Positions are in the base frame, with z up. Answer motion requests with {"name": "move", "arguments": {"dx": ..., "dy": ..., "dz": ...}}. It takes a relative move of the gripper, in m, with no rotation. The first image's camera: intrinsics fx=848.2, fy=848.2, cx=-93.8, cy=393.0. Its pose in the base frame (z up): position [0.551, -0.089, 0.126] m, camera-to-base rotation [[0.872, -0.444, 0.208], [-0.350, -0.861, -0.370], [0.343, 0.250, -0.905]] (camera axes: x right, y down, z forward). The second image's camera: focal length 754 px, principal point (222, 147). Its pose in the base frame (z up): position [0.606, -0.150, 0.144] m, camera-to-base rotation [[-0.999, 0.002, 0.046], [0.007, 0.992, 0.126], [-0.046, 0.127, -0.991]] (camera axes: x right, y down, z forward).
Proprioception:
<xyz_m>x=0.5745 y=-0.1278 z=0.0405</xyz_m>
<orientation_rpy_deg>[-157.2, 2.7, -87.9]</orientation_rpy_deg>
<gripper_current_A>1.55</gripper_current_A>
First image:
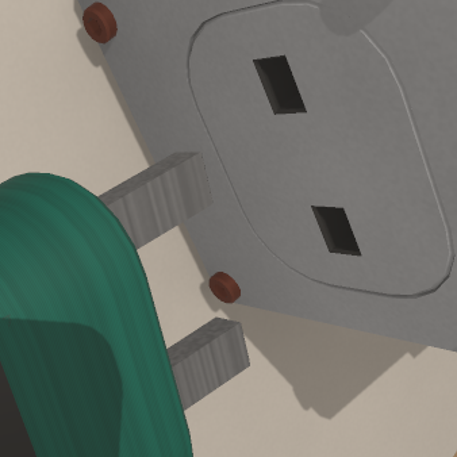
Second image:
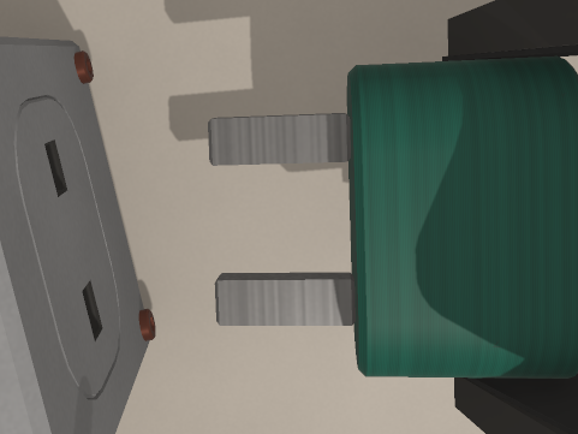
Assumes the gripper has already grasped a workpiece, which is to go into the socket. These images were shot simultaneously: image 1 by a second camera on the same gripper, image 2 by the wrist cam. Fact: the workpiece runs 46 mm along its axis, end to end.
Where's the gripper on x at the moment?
0.5745
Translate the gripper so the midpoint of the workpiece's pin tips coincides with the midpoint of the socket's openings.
{"name": "move", "arguments": {"dx": 0.0209, "dy": 0.0042, "dz": -0.0056}}
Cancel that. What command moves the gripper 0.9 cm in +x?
{"name": "move", "arguments": {"dx": 0.0090, "dy": 0.0000, "dz": 0.0000}}
